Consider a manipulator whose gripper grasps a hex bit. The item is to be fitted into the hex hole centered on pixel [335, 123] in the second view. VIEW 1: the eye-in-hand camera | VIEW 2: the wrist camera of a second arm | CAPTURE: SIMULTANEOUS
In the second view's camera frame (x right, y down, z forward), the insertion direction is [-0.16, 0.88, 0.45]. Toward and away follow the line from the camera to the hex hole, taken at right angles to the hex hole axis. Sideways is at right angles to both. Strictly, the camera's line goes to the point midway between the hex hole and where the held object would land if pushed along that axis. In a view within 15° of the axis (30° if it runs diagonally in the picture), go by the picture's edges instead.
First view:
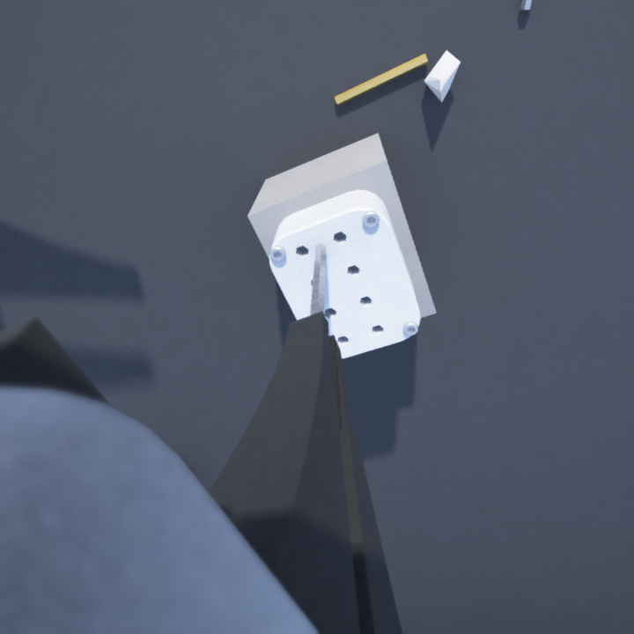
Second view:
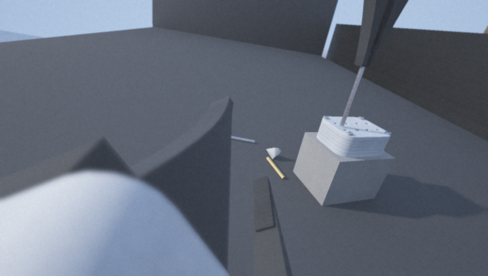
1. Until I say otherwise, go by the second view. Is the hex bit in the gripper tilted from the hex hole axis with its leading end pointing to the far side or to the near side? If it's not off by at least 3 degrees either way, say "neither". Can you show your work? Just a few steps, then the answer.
If it were straight, the hex bit would be seen about 72° from end-on
It's seen about 73° from end-on
Its tail end leans 73 - 72 = 1° to the far side, so its leading end points to the near side
Final answer: neither
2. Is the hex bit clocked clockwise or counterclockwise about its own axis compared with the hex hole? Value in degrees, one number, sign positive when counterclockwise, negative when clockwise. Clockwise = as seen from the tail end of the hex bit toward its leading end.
0
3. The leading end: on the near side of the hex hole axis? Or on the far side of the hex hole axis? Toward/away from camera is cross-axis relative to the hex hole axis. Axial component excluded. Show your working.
The second view: leading end at (341, 125), hex hole at (335, 123)
The first view: leading end at (320, 248), hex hole at (339, 238)
Let g be the gap along the axis, d the offset away from the second view's camera, and s the offset to the right in the second view
s ≈ 6.0 mm
In the second view it looks -0.2 mm out along the axis: 0.95 g + 0.31 d = -0.2
In the first view it looks -7.0 mm across the axis (right is positive): 0.92 d - 0.4 s = -7.0
Solving: g = 1.4 mm, d = -5.0 mm
Final answer: Near side
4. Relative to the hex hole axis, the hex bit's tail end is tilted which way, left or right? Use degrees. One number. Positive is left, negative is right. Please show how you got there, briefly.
Leading end at (341, 125)
50 mm back along its center line: (360, 74)
If it were straight, that would be at (361, 74)
The difference has a component of 0.9 px left
At about 1.21 px/mm, that's 0.9 / 1.21 = 0.7 mm
Its tail end leans asin(0.7 / 50) = 1° that way, so its leading end points right
Final answer: 1
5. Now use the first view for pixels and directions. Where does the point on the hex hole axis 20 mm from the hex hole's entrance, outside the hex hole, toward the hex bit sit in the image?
(339, 261)
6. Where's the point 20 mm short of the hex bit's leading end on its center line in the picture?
(319, 272)
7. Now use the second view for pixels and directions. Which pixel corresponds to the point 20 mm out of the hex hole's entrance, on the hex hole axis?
(342, 104)
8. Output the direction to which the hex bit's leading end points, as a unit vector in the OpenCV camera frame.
[-0.15, 0.89, 0.43]
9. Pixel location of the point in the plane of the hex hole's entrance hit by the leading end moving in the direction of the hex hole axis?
(341, 126)
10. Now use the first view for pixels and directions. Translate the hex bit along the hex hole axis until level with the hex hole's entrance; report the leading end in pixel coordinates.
(320, 246)
